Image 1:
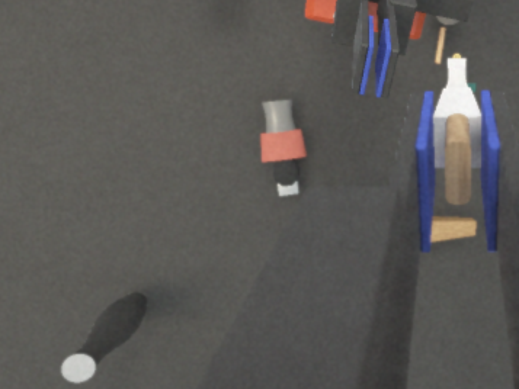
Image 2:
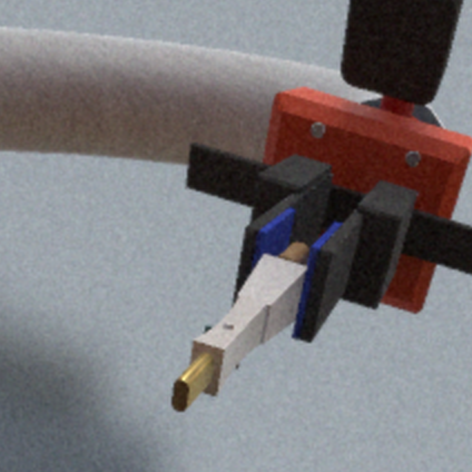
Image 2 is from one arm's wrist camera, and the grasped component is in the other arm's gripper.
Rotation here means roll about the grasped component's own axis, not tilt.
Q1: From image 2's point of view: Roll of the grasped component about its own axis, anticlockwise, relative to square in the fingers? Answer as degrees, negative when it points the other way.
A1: 0
